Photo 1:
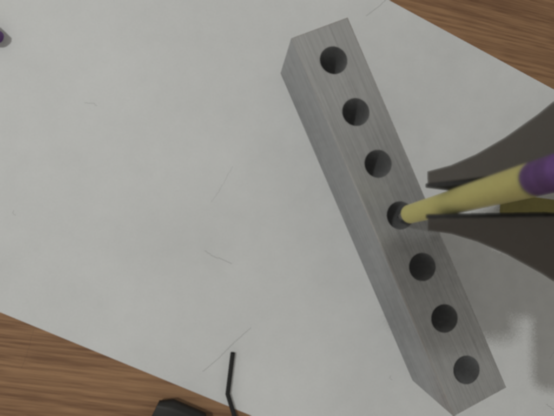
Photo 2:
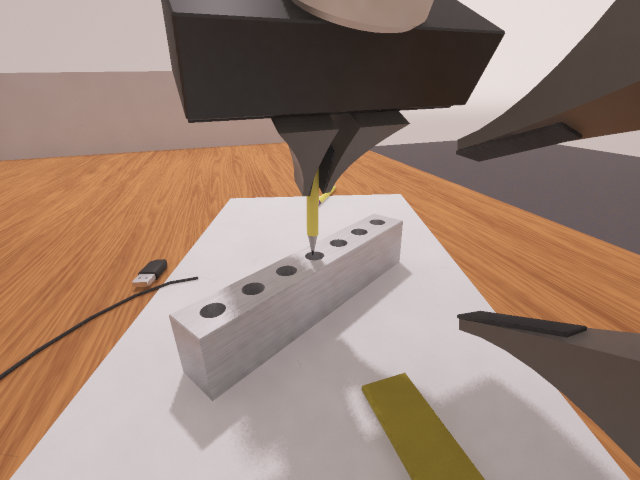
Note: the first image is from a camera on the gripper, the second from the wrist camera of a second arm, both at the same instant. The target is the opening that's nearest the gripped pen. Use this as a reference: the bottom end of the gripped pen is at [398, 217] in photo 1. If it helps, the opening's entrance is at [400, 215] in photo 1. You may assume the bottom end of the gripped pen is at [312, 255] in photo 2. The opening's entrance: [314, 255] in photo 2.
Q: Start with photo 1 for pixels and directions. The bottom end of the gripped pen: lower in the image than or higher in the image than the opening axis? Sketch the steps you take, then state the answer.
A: Leading end at [398, 217], opening at [400, 215]
Gap along the axis ≈ 0.2 mm
Pushed straight in, it lands at [397, 217]
Its miss has a component of 1.8 px toward the bottom of the picture
Scale that way ≈ 2.29 px/mm
Offset = 1.8 / 2.29 = 0.8 mm
Final answer: Lower

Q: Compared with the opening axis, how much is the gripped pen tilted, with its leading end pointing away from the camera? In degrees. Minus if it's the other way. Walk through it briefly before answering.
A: Leading end at [398, 217]
50 mm back along its center line: [456, 200]
If it were straight, that would be at [473, 213]
The difference has a component of 14.6 px nearer to the camera
At about 3.11 px/mm, that's 14.6 / 3.11 = 4.7 mm
Its back end leans asin(4.7 / 50) = 5° that way, so its leading end points further from the camera
Final answer: +5

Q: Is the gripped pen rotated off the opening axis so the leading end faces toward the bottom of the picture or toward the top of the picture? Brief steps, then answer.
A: Leading end at [398, 217]
50 mm back along its center line: [456, 200]
If it were straight, that would be at [473, 213]
The difference has a component of 14.0 px toward the top of the picture
At about 3.34 px/mm, that's 14.0 / 3.34 = 4.2 mm
Its back end leans asin(4.2 / 50) = 5° that way, so its leading end points toward the bottom of the picture
Final answer: Down

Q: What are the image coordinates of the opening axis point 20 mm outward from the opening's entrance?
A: [424, 214]

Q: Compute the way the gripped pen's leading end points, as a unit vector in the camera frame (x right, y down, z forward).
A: [-0.02, 0.12, 0.99]

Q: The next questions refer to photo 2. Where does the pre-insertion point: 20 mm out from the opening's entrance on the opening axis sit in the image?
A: [313, 226]

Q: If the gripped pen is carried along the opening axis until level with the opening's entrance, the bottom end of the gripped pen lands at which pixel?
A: [312, 255]
